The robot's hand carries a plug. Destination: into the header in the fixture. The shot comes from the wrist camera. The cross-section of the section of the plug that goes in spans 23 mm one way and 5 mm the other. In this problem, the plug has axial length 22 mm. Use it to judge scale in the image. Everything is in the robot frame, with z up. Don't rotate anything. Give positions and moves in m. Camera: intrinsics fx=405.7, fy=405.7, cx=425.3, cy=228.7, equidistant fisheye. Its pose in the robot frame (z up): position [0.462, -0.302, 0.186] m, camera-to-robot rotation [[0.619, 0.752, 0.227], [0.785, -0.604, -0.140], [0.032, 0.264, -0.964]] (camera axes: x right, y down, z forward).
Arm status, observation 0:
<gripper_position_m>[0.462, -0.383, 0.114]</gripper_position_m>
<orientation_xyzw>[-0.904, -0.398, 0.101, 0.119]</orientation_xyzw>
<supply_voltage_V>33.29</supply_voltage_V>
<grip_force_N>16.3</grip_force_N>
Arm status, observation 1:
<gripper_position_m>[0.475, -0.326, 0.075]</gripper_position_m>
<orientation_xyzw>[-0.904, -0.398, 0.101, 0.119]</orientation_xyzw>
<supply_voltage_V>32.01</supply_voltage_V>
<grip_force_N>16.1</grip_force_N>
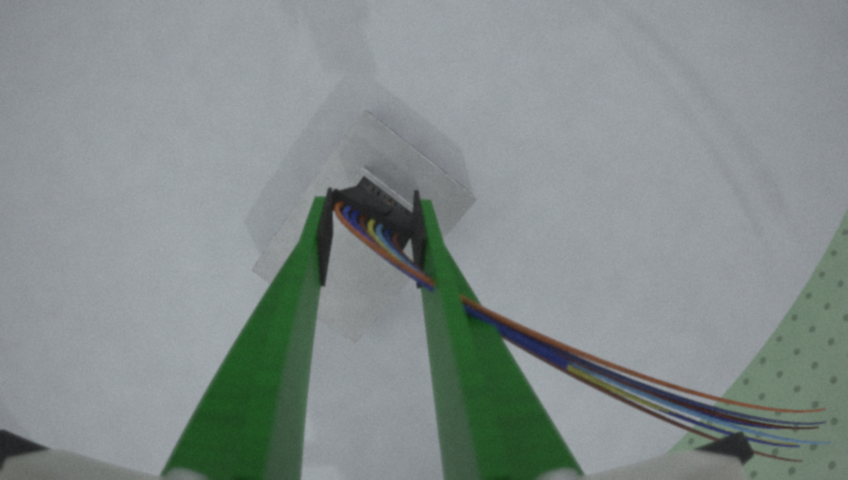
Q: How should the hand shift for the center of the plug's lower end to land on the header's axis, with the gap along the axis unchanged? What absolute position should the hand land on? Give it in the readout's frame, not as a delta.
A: [0.475, -0.326, 0.075]

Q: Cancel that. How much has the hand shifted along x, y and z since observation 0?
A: [0.013, 0.057, -0.039]

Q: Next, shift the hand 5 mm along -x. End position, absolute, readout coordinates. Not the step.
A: [0.470, -0.326, 0.075]
